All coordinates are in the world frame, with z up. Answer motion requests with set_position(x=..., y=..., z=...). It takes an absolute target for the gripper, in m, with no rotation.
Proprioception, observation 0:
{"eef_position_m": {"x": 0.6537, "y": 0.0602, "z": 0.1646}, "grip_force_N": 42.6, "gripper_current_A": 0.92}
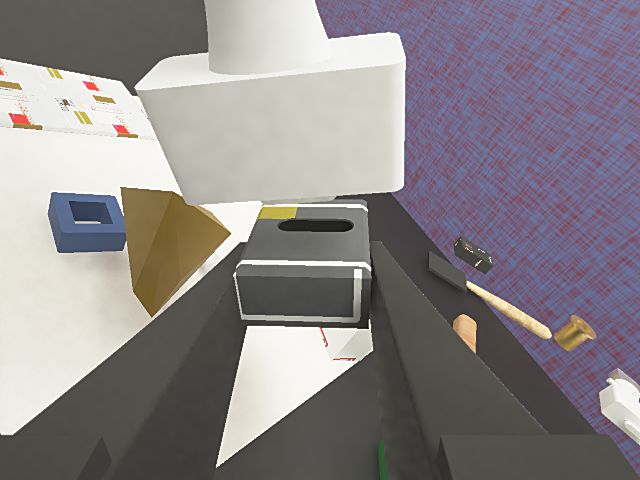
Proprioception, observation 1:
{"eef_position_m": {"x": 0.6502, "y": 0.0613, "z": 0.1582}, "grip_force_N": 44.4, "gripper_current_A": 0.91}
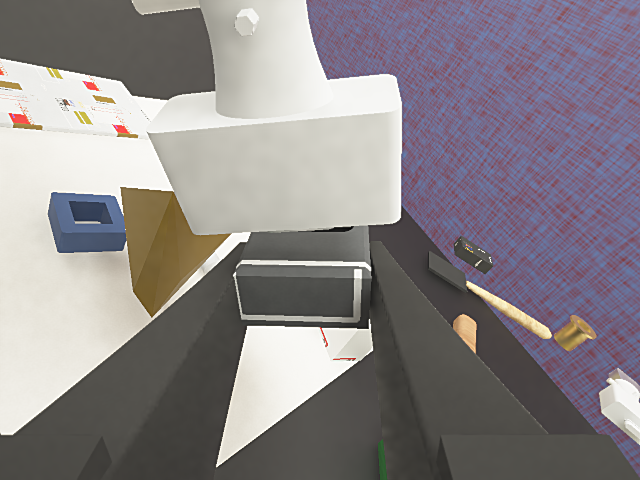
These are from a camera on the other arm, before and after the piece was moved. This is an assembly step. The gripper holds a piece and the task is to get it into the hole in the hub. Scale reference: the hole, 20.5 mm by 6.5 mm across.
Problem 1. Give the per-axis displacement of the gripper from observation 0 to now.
{"x": -0.0035, "y": 0.0011, "z": -0.0064}

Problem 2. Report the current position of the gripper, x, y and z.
{"x": 0.6502, "y": 0.0613, "z": 0.1582}
